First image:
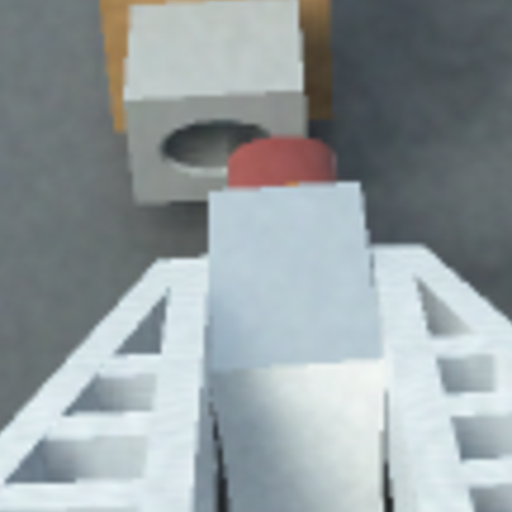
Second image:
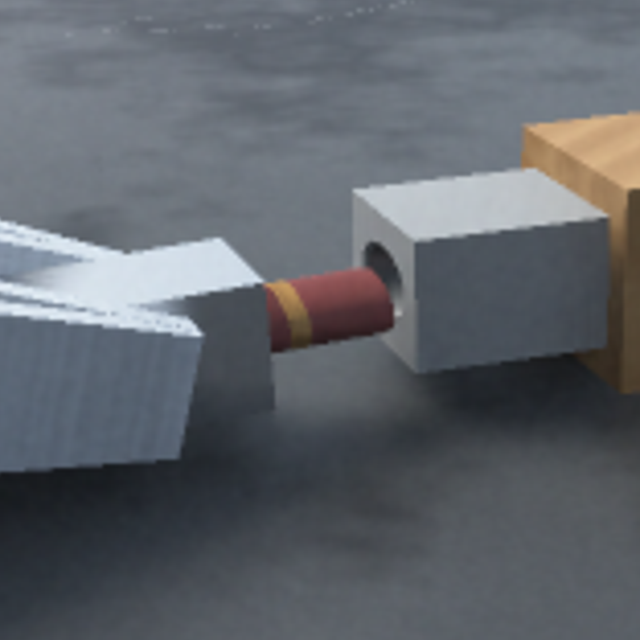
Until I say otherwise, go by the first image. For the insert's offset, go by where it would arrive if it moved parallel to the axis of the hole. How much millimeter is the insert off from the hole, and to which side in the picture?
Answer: 5.2 mm to the right
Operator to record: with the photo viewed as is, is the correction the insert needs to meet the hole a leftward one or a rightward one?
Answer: Leftward
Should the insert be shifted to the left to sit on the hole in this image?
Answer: Yes
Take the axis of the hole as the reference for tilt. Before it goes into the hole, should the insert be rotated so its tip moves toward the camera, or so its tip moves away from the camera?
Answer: It should be rotated so its tip moves away from the camera.
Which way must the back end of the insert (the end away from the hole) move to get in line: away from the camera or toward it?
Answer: Toward it
